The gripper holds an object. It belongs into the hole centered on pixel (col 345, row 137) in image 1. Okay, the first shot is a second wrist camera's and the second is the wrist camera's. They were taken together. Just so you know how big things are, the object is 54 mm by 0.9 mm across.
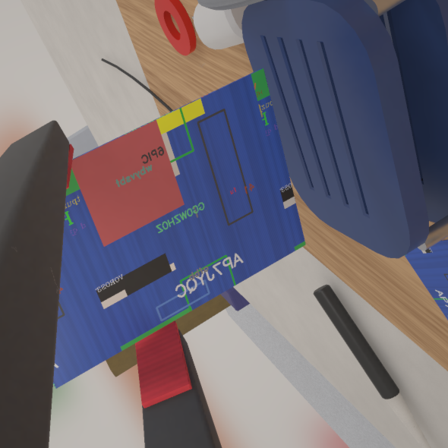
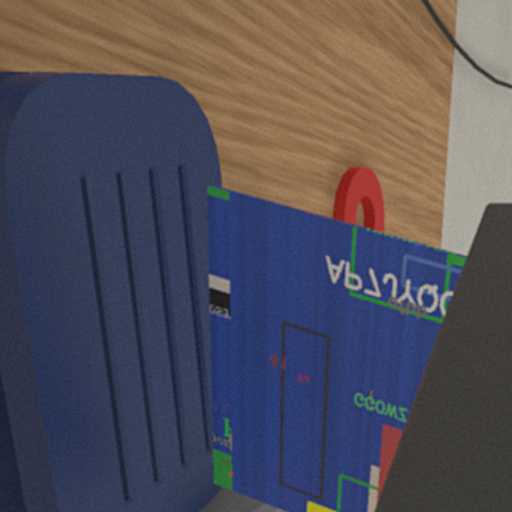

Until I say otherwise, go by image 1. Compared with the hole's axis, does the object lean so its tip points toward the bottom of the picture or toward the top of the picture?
Down
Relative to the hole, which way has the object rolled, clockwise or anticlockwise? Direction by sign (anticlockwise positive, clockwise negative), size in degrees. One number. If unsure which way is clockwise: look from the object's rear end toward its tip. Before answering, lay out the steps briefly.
Across its tip, its midline runs from (264, 73) to (304, 240)
Matched to the hole, that would run from (270, 73) to (298, 237)
So it's rolled about 6° anticlockwise
=> 6
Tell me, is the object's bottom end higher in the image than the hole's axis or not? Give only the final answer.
Yes
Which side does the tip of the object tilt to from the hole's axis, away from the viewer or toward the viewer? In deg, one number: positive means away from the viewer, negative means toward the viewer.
12
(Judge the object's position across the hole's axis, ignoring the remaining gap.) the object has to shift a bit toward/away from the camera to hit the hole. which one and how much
toward, 5.5 mm
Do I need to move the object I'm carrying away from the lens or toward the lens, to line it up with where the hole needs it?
I need to move it toward the lens.
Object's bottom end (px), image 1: (285, 162)
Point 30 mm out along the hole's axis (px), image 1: (252, 195)
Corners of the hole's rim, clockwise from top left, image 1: (318, 46), (322, 46), (367, 214), (363, 212)
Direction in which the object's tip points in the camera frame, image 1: [0.87, -0.46, 0.20]
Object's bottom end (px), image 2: (211, 346)
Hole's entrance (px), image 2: (109, 349)
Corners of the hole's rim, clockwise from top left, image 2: (83, 182), (89, 182), (131, 494), (126, 498)
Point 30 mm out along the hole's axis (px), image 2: (274, 366)
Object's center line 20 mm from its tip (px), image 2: (312, 380)
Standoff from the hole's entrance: 15.1 mm
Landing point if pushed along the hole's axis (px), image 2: (132, 338)
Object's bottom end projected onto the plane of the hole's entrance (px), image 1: (330, 133)
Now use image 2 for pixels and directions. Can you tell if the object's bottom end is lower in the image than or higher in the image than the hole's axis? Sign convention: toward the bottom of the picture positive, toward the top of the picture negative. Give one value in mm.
-2.2
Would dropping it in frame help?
Yes
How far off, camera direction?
5.9 mm too far from the camera.
